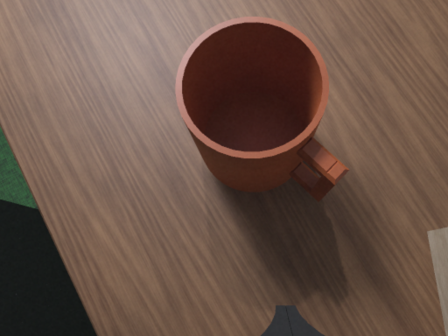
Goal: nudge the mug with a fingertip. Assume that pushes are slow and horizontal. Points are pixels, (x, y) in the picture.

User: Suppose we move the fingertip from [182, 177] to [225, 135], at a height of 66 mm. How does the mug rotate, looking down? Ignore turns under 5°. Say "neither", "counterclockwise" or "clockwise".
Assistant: neither
